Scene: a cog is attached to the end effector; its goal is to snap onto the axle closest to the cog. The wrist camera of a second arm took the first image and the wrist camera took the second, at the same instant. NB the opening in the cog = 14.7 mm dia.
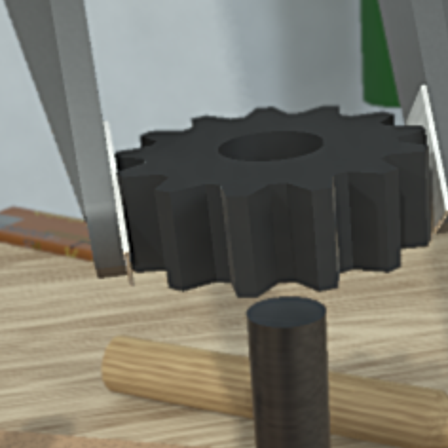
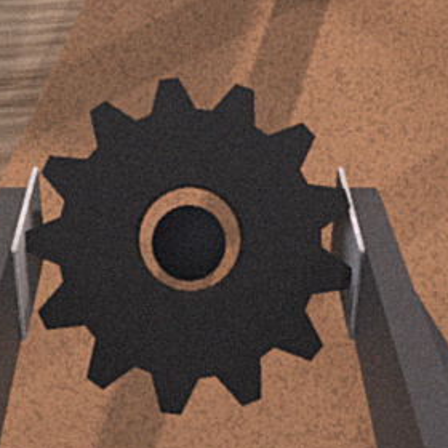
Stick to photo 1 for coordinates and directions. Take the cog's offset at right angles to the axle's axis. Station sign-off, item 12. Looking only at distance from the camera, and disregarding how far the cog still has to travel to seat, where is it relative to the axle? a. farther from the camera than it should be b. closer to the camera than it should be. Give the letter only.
b
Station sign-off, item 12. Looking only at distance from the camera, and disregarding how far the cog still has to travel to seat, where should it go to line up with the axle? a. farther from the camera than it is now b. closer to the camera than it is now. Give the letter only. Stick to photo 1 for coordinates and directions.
a
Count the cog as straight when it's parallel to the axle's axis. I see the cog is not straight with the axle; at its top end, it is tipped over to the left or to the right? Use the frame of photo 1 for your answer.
It is tipped to the left.
